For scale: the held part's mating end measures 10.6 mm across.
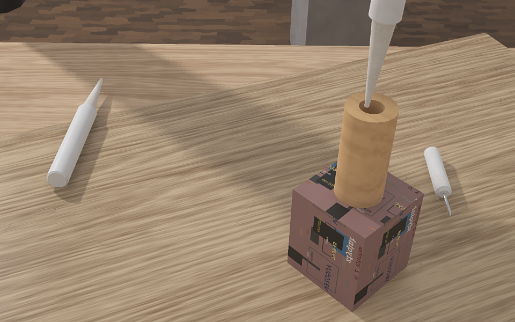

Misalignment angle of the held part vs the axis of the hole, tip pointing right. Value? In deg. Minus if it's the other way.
-2.4
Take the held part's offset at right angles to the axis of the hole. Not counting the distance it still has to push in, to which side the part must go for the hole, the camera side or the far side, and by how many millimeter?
To the far side, 10 mm.
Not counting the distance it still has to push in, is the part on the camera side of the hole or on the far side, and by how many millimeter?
On the camera side, 10 mm.
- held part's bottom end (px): [366, 106]
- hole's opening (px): [371, 106]
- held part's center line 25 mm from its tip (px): [376, 59]
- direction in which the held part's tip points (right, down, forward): [-0.07, 0.78, 0.62]
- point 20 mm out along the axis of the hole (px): [377, 70]
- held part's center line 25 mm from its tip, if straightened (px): [373, 59]
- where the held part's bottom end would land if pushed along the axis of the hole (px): [365, 117]
